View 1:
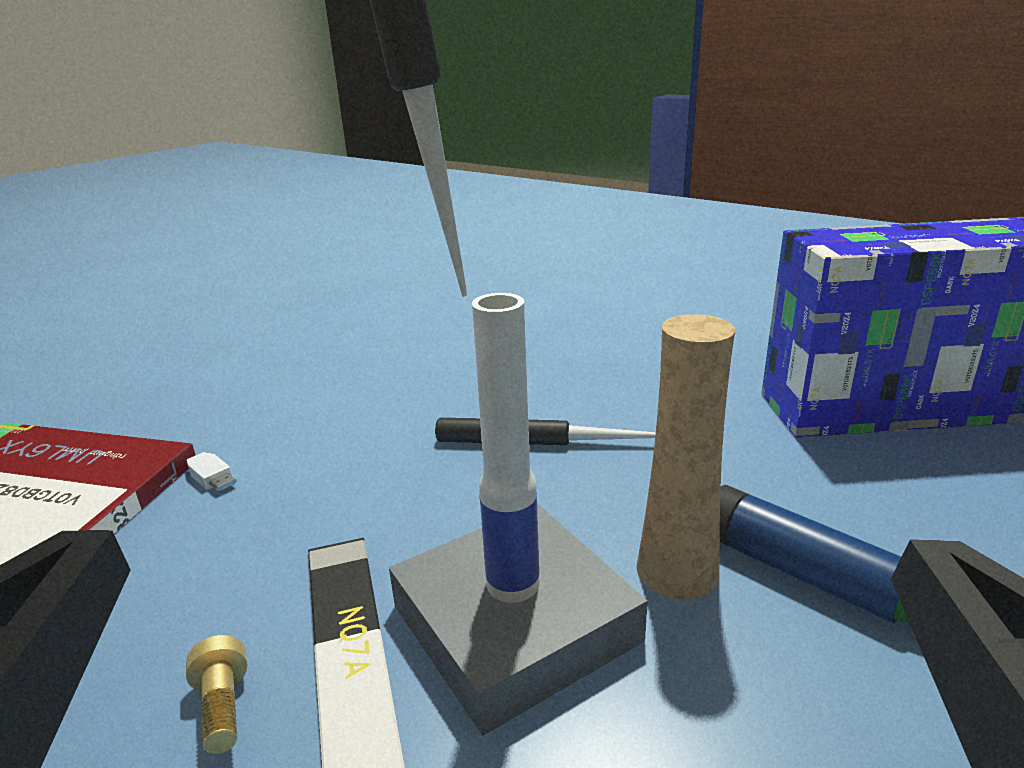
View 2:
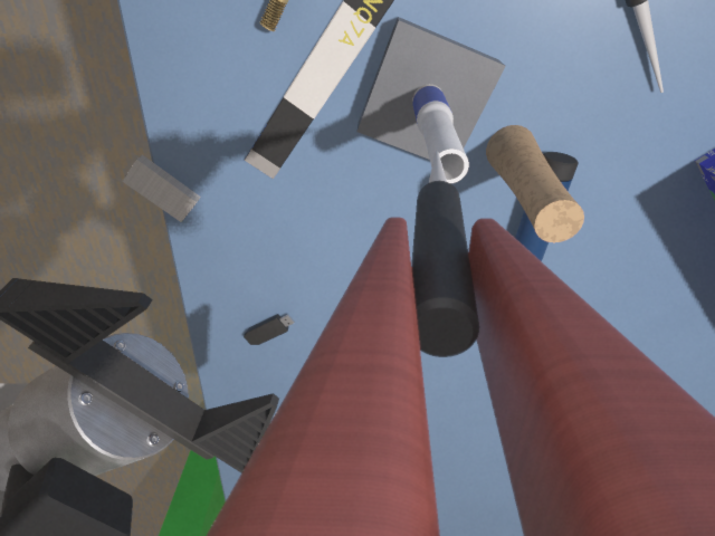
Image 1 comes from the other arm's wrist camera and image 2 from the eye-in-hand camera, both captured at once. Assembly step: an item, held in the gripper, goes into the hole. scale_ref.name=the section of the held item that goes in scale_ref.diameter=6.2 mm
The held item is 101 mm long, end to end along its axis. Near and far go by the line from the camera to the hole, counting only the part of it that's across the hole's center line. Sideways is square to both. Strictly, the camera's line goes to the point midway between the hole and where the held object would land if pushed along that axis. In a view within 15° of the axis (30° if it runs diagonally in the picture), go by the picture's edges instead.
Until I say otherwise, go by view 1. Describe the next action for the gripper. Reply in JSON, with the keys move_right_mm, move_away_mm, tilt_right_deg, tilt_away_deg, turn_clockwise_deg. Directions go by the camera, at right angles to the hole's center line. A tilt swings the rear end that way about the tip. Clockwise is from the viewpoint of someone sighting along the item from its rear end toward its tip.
{"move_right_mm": 7.6, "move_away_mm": 0.4, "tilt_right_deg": 8, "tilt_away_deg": 1, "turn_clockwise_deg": 0}

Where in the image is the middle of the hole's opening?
(498, 302)

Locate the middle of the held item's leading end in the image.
(464, 295)

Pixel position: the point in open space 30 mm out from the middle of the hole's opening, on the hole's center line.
(491, 169)

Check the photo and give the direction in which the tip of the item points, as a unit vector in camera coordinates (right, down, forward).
[0.18, 0.86, 0.47]

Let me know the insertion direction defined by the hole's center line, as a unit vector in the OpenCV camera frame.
[0.04, 0.89, 0.46]

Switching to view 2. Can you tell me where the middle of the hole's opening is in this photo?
(450, 166)

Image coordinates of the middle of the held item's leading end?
(436, 153)

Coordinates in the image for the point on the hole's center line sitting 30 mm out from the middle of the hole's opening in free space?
(463, 206)

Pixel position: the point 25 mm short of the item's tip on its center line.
(437, 175)

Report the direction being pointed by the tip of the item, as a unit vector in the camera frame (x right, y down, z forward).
[0.14, -0.46, 0.88]

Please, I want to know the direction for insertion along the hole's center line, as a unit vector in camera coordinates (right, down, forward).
[0.04, -0.55, 0.83]

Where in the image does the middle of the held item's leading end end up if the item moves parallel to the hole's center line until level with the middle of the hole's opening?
(436, 150)

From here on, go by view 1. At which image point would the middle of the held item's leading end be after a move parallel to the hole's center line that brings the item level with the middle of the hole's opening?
(465, 304)

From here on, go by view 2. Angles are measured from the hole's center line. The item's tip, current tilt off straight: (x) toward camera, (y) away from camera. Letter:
y

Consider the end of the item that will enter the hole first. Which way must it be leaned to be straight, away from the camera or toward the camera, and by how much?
Toward the camera, 7°
